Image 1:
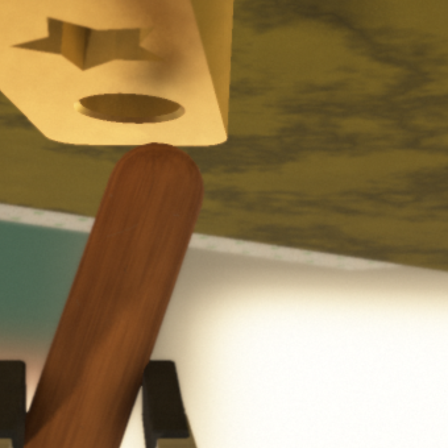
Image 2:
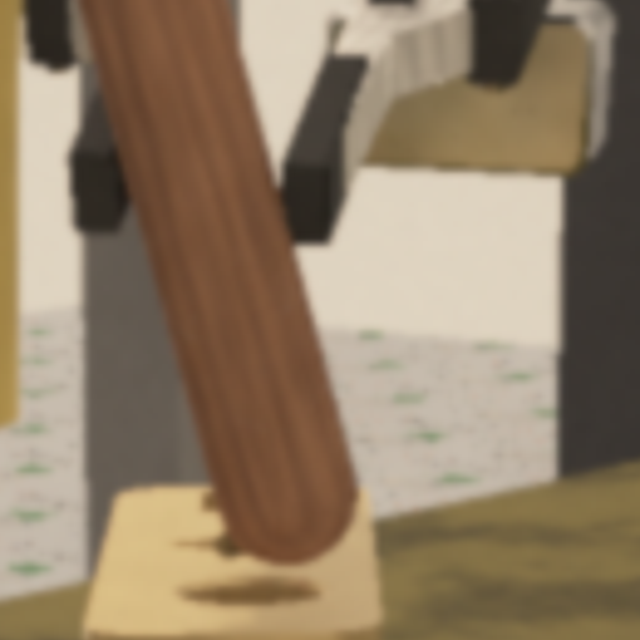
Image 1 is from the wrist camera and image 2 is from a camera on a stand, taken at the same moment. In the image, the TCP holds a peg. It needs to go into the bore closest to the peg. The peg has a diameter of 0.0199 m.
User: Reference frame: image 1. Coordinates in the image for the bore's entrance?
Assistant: (129, 109)
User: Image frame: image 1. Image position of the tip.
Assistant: (170, 147)
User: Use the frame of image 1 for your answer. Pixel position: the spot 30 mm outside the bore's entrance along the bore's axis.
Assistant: (120, 258)
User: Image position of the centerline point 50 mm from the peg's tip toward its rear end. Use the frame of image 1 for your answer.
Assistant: (91, 378)
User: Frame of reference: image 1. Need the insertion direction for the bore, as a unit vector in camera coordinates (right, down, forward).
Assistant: [0.06, -0.99, 0.10]
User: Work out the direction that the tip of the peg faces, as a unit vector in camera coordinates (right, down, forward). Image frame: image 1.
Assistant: [0.33, -0.94, 0.11]
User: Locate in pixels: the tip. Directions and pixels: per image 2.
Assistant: (305, 562)
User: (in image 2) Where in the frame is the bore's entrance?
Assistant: (252, 590)
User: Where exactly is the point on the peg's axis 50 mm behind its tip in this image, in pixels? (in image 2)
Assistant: (211, 215)
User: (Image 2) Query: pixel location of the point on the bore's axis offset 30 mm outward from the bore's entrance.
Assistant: (252, 380)
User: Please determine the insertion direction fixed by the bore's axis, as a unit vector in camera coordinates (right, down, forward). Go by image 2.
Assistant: [0.04, 0.95, 0.30]
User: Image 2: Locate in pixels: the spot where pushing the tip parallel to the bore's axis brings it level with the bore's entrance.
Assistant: (305, 601)
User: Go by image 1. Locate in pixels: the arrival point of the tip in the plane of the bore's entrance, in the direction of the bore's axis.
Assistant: (172, 120)
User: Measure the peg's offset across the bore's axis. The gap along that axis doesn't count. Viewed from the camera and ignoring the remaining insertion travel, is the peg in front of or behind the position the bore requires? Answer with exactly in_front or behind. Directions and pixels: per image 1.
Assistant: behind
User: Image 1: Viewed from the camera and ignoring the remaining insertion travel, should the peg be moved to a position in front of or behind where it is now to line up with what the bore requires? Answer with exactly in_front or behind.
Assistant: in_front
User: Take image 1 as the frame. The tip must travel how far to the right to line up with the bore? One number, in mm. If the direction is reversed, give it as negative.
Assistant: -8.8
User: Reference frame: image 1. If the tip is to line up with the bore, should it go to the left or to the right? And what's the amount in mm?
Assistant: left, 8.8 mm
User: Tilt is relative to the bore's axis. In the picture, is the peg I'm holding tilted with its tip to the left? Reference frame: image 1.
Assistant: No
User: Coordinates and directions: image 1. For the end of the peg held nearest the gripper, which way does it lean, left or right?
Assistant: left
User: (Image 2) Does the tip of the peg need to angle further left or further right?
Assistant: Further left
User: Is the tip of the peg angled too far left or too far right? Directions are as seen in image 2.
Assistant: Too far right
